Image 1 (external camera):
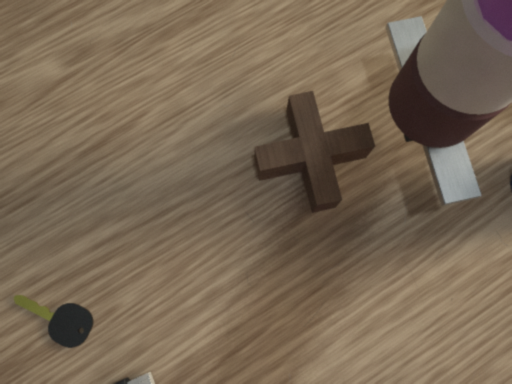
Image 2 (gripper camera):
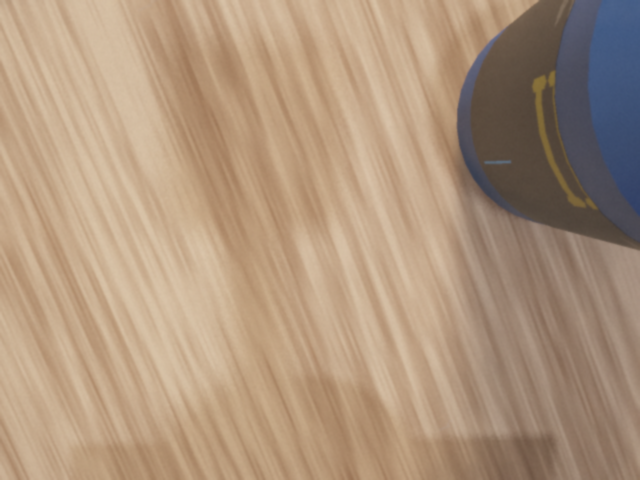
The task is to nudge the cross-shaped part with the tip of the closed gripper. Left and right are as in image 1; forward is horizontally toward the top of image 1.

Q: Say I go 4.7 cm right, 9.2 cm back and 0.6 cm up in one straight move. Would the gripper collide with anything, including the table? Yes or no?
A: No
